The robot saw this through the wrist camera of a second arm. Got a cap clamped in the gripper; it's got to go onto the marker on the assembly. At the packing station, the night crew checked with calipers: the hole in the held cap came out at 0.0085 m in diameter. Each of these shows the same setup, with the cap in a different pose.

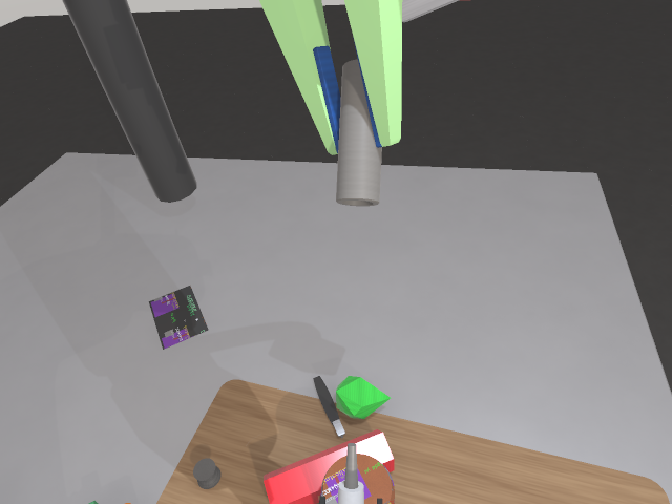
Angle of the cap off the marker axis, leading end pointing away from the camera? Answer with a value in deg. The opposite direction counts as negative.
-2
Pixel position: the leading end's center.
(357, 203)
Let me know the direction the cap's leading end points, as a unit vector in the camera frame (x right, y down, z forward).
[-0.05, 1.00, -0.05]

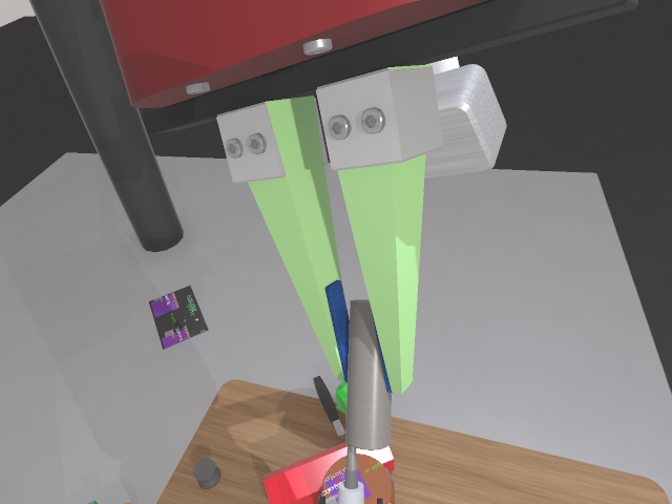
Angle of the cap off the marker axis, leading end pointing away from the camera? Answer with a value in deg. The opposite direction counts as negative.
-2
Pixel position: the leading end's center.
(367, 442)
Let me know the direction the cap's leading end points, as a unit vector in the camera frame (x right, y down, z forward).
[-0.04, 1.00, -0.03]

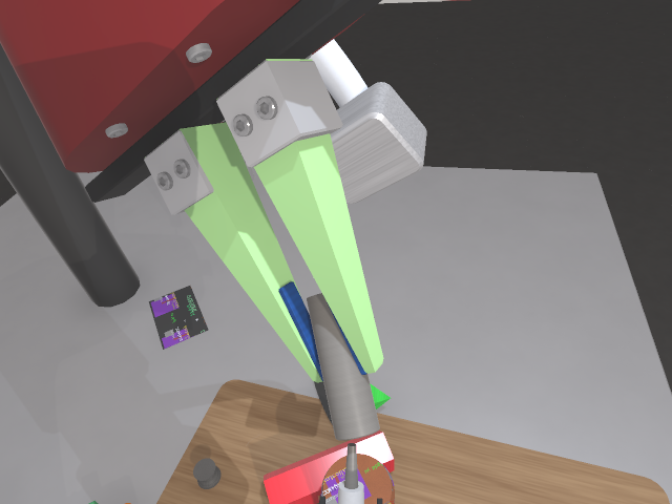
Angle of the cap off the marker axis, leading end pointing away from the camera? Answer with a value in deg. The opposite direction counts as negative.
-11
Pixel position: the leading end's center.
(357, 434)
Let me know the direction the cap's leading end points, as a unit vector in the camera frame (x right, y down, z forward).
[0.22, 0.96, -0.20]

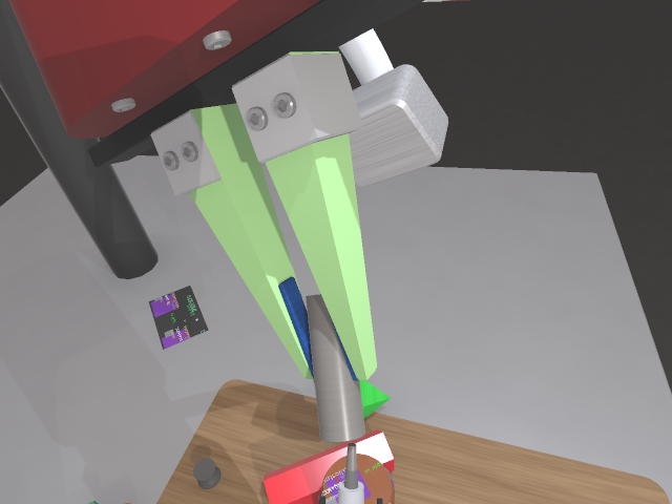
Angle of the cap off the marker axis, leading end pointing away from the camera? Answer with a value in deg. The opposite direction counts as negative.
-5
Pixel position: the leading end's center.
(342, 436)
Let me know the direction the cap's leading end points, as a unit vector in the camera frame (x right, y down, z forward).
[0.11, 0.99, -0.11]

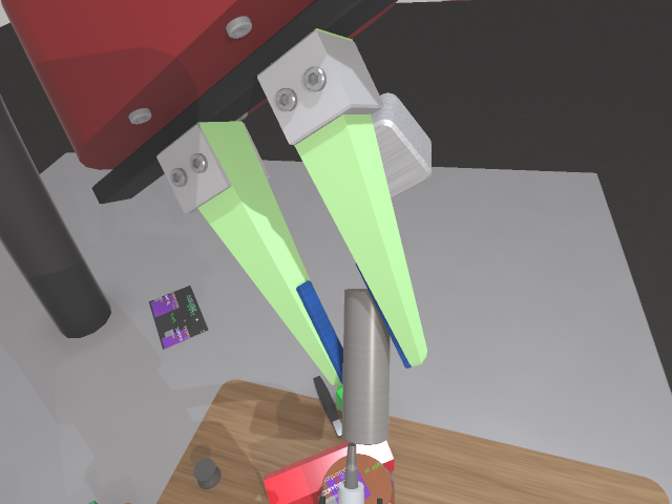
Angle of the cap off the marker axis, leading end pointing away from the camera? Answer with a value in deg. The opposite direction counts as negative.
0
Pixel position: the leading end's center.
(365, 436)
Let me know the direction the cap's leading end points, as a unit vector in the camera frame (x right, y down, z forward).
[-0.02, 1.00, -0.01]

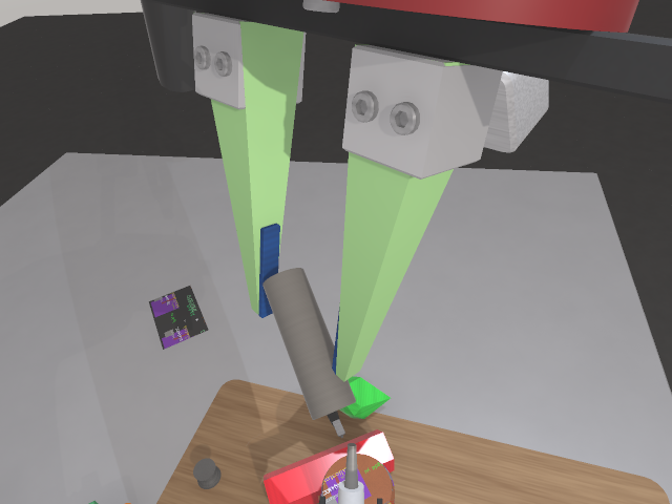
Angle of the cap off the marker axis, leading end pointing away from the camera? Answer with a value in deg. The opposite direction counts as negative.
-17
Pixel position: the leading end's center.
(334, 411)
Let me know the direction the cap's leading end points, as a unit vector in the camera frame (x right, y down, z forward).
[0.38, 0.88, -0.28]

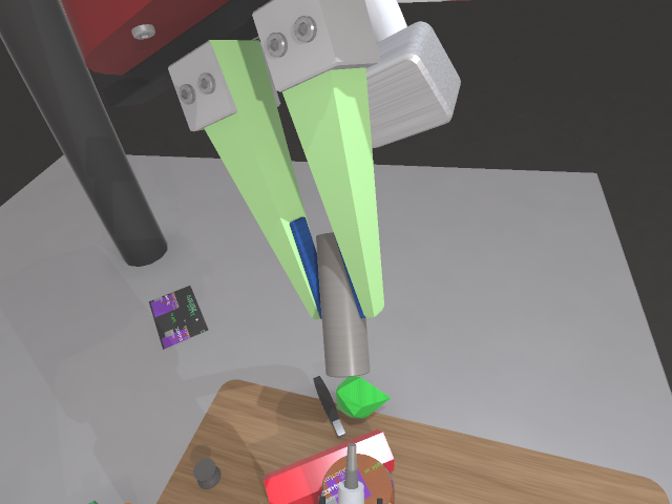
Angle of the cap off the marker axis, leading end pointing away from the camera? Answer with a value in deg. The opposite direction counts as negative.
-4
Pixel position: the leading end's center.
(348, 373)
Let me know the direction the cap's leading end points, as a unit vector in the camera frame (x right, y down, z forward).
[0.08, 0.99, -0.09]

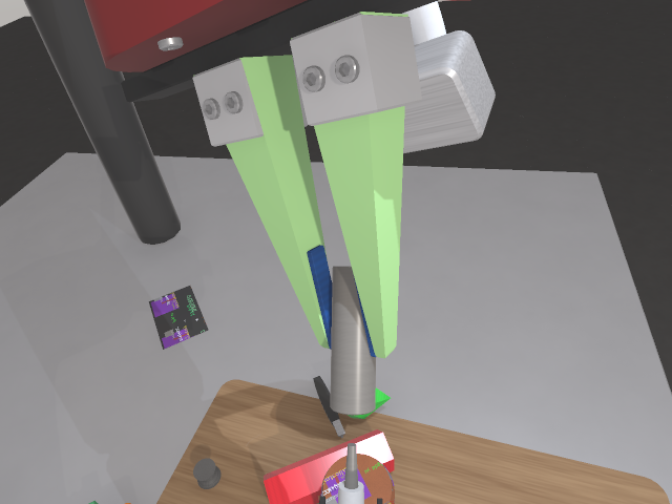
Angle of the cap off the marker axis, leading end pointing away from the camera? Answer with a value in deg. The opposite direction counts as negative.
0
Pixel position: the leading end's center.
(352, 407)
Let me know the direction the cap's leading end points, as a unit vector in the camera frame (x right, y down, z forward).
[-0.02, 1.00, -0.01]
